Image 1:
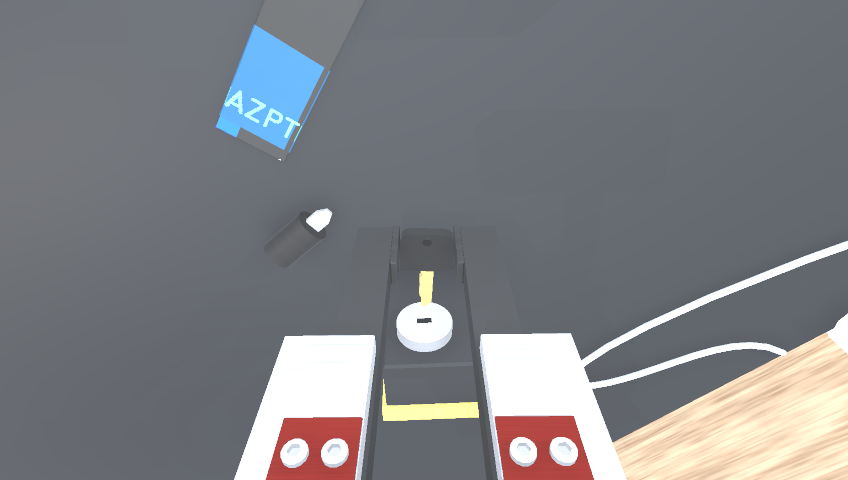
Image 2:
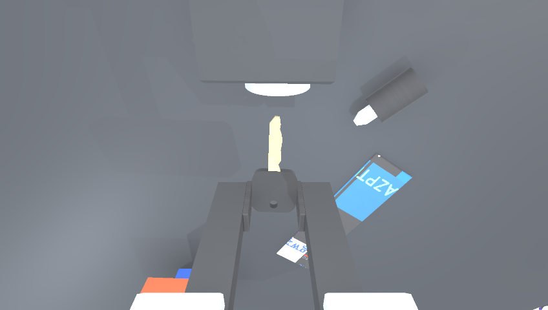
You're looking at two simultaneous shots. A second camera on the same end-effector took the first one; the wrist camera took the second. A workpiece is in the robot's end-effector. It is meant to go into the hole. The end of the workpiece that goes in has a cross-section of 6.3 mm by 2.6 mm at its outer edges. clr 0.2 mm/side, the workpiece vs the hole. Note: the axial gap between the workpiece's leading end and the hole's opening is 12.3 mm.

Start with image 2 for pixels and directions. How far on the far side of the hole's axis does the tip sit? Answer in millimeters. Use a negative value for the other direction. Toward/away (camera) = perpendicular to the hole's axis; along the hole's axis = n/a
-1.6
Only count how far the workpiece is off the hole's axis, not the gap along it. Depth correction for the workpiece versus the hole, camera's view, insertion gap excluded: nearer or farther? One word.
farther
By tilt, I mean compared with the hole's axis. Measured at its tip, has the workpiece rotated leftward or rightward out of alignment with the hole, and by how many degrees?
Rightward, 2°
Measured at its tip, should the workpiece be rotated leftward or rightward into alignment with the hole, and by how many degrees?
Leftward, 2°
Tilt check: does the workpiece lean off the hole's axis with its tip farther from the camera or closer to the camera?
farther
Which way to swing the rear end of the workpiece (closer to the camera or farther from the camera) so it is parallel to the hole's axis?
farther
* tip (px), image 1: [424, 303]
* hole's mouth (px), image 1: [424, 320]
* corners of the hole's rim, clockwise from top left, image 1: [417, 318], [431, 318], [431, 322], [417, 323]
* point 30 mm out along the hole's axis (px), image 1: [423, 270]
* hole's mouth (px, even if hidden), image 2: [277, 86]
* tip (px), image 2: [277, 116]
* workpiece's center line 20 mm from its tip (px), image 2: [275, 160]
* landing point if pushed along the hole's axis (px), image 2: [277, 87]
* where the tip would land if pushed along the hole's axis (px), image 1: [424, 323]
